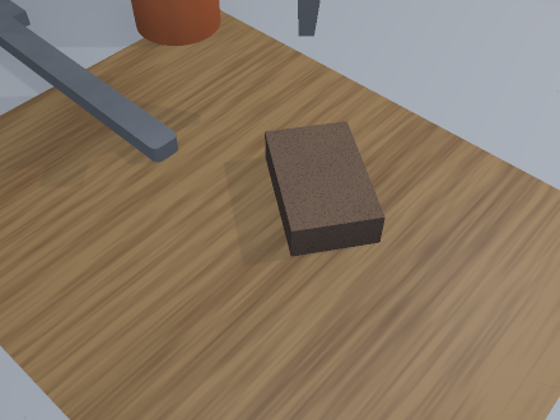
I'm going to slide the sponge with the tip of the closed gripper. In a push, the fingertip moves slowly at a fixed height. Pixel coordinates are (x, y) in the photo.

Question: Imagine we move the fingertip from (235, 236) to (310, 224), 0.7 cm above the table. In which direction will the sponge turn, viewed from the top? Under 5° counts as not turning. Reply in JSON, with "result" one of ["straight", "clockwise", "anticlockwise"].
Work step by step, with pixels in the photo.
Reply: In the photo, it goes mostly right.
The center of mass is at (320, 185). Projected to the push's height, it's at (320, 191).
The push's line passes below the center of mass.
Pushing right, below the center of mass, turns it counterclockwise.
Answer: {"result": "anticlockwise"}
